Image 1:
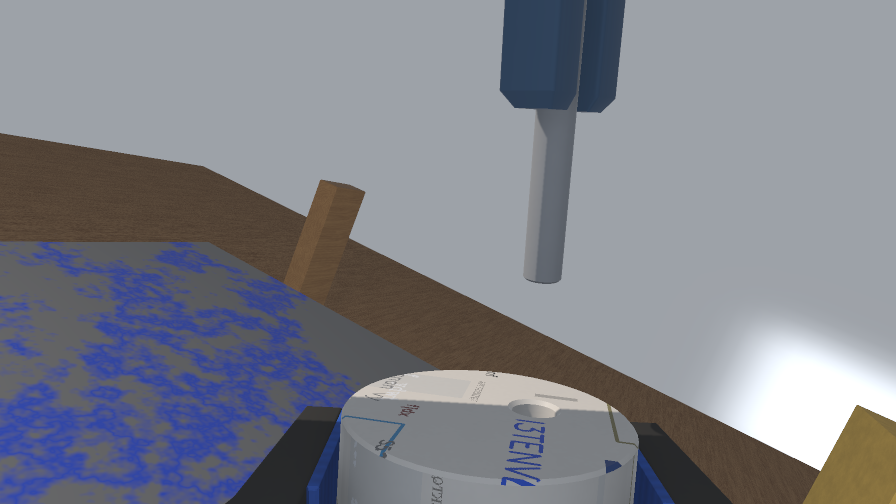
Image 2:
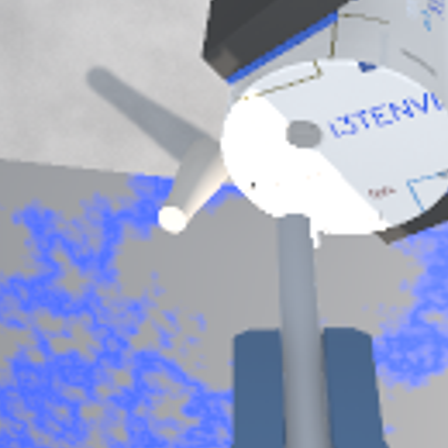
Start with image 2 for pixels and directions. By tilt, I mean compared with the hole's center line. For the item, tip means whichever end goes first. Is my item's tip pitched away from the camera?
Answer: Yes.
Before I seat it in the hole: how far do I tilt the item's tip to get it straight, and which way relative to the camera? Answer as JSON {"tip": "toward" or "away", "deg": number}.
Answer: {"tip": "toward", "deg": 5}
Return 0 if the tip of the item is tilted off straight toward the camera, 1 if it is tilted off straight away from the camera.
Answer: 1
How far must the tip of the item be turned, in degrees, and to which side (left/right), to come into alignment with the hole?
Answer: 8 degrees, right
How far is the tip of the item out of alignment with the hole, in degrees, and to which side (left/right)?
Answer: 8 degrees, left
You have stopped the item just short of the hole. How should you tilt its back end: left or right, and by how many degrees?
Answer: Left, 8°
